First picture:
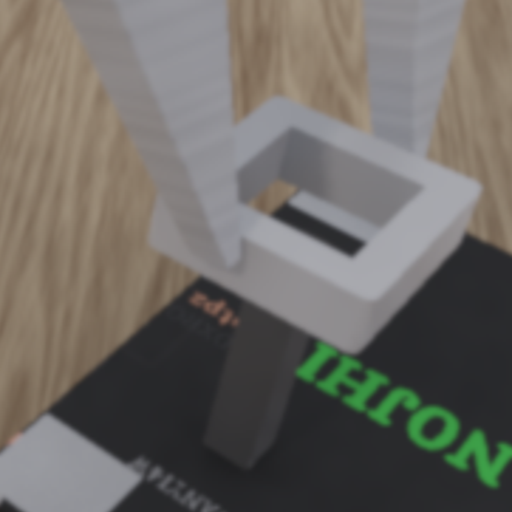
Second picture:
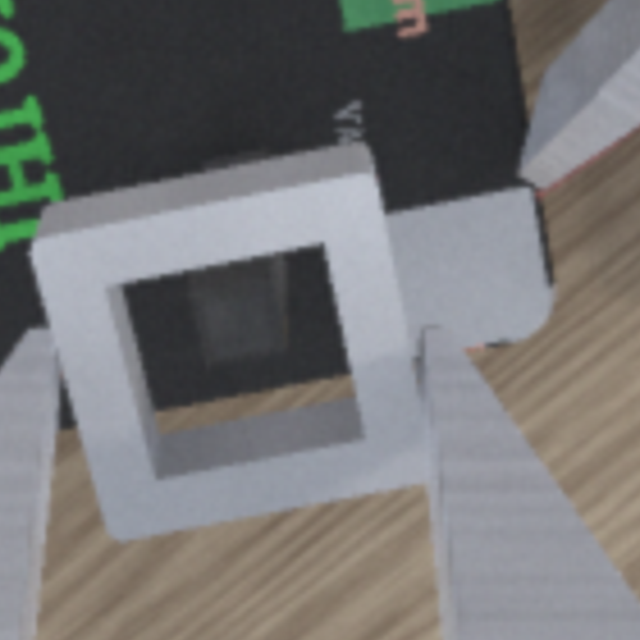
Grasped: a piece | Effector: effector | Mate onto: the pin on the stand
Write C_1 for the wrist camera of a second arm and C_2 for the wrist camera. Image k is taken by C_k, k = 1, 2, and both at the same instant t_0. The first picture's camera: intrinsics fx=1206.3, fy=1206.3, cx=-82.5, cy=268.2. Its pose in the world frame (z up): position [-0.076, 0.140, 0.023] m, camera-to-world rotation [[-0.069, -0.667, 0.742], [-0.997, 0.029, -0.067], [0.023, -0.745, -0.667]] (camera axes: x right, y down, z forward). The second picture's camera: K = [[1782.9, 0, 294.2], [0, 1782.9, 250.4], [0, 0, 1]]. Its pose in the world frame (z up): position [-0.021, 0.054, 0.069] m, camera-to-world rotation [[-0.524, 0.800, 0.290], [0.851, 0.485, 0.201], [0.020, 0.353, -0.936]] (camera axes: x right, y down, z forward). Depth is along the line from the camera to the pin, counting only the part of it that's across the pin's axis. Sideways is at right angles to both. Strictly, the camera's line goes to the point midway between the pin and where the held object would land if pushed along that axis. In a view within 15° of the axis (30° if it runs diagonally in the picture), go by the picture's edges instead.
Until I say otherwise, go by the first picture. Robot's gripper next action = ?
It's lined up and straight, so slide it straight on.
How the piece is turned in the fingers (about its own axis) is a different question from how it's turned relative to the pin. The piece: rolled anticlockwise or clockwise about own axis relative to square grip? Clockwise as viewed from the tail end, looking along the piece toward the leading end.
Anticlockwise
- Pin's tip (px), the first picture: [300, 242]
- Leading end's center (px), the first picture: [304, 242]
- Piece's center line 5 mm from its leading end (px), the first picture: [313, 209]
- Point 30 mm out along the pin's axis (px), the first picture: [367, 23]
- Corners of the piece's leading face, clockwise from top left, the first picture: [142, 244], [263, 146], [463, 239], [353, 359]
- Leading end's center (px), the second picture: [237, 323]
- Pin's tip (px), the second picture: [238, 326]
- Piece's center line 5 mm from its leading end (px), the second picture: [237, 347]
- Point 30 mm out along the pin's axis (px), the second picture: [234, 497]
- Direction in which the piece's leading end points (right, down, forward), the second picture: [-0.03, -0.36, 0.93]
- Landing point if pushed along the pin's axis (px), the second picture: [237, 321]
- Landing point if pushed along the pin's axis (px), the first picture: [303, 244]
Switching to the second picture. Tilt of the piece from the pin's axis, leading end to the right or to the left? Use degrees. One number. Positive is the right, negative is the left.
0
